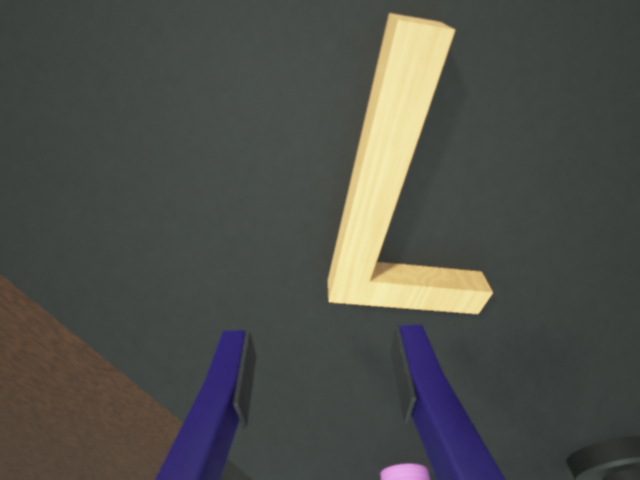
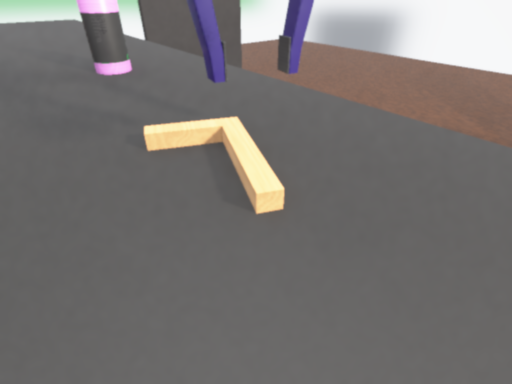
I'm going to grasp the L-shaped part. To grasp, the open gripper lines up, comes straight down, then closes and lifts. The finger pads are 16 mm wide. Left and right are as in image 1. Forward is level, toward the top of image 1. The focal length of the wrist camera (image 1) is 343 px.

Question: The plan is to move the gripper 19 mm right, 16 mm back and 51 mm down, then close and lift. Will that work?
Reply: No.

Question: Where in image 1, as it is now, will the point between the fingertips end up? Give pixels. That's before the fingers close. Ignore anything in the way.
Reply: (357, 270)

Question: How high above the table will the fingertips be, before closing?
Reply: 5 mm

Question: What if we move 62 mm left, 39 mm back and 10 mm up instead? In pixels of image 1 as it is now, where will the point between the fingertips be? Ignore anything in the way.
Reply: (168, 422)
